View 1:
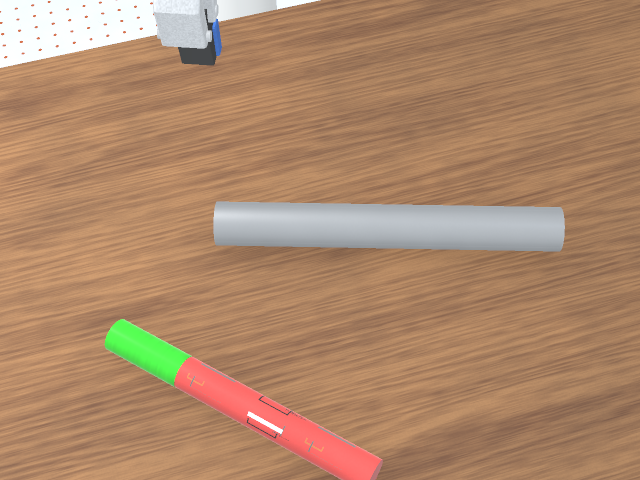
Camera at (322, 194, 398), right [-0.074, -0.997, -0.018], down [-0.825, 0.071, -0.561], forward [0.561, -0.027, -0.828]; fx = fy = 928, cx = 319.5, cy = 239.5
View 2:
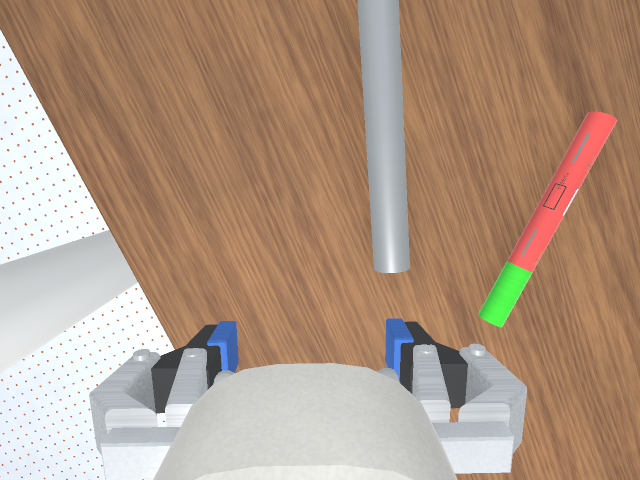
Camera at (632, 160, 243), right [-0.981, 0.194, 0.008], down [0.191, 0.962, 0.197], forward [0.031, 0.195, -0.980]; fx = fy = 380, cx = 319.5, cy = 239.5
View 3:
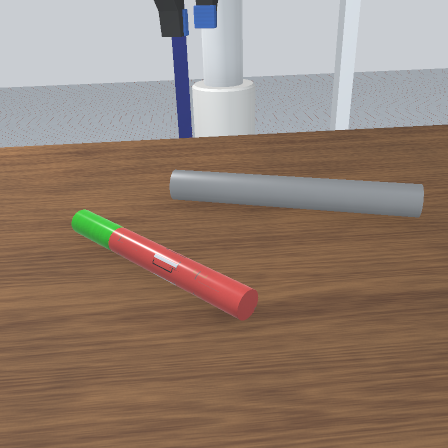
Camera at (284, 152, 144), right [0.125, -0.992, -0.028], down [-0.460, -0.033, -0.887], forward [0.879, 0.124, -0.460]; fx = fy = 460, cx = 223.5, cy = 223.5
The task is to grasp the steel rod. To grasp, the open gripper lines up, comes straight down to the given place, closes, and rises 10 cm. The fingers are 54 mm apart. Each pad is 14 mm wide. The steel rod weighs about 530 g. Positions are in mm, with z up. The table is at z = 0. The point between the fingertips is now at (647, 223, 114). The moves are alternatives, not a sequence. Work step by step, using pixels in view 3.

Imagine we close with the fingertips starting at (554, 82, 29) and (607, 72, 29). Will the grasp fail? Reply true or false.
Open fingertips: (398, 191) and (397, 162)
Their height above the table: 29 mm
Way in: clear.
Between the pads: nothing. They close 6 mm short of it.
Answer: true

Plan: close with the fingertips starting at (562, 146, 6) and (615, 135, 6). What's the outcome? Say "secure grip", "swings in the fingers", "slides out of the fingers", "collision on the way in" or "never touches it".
Open fingertips: (290, 215) and (305, 185)
Their height above the table: 6 mm
Way in: clear.
The fingers overlap it by 17 mm from their tips.
Width at the pads: 23 mm
Once gripped, the pads press on it about 5° from head-on.
Weight: about 530 g
Center of mass: (290, 192), 6 mm horizontally from the middle of where it's gripped
The pads can hold that.
Answer: secure grip
